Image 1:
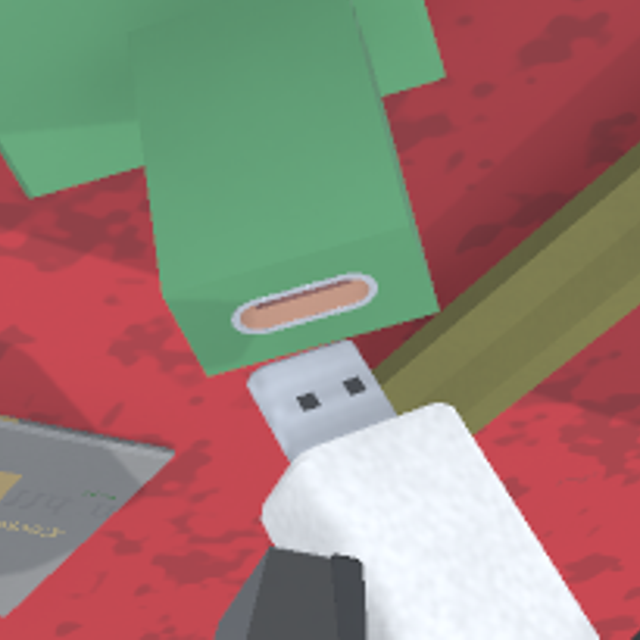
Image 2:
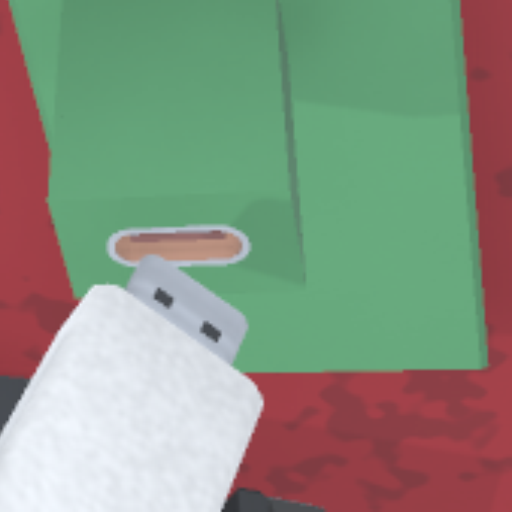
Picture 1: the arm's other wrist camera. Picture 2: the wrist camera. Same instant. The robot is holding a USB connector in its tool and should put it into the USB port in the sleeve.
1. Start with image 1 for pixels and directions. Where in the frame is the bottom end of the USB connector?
(298, 360)
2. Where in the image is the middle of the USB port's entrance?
(304, 303)
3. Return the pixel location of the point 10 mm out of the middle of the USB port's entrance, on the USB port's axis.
(332, 441)
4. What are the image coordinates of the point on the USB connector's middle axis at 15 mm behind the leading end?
(422, 571)
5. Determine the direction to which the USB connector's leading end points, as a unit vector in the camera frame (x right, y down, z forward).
[-0.47, -0.68, 0.56]
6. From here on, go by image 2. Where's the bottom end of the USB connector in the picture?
(194, 292)
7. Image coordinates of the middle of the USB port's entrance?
(177, 246)
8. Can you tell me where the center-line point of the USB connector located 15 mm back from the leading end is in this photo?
(117, 451)
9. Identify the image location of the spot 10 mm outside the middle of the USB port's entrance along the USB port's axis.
(178, 369)
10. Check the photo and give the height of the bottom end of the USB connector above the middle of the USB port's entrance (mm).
4.0 mm
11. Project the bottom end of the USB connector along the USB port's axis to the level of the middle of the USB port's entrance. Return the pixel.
(193, 245)
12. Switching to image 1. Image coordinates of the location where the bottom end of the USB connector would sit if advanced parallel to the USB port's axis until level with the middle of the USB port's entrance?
(288, 308)
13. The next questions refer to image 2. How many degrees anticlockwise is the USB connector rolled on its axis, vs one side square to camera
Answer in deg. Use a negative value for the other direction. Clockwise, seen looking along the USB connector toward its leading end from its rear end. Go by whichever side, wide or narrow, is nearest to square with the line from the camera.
-9
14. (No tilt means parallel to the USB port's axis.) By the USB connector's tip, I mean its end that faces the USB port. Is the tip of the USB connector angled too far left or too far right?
Too far right
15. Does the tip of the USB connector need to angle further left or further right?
Further left
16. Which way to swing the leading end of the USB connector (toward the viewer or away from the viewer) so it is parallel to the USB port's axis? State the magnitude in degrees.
Toward, 10°
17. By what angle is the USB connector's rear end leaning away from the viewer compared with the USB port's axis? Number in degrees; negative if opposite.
-10
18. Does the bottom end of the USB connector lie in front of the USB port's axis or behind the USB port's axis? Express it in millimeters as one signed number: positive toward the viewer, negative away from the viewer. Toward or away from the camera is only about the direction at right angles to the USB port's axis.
0.1
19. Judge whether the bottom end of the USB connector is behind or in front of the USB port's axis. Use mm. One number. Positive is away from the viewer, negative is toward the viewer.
-0.1
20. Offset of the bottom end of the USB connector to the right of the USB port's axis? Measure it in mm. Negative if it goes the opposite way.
1.1
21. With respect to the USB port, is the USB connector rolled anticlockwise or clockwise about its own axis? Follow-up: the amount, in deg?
Clockwise, 34°
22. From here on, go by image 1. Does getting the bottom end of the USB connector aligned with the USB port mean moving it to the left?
No
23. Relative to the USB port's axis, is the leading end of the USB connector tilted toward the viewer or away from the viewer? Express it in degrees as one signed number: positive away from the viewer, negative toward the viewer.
-10
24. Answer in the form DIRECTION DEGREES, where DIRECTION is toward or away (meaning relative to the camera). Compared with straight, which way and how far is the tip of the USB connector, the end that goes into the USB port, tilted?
toward 10
